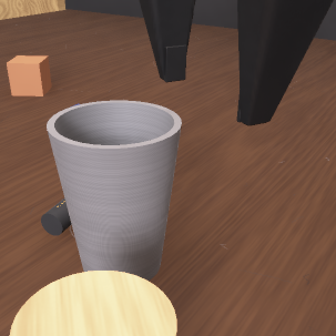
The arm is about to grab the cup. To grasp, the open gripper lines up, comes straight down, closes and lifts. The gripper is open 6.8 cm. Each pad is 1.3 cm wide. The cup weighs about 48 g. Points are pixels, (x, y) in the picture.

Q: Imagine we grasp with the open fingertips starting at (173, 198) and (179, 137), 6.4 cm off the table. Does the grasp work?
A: No.
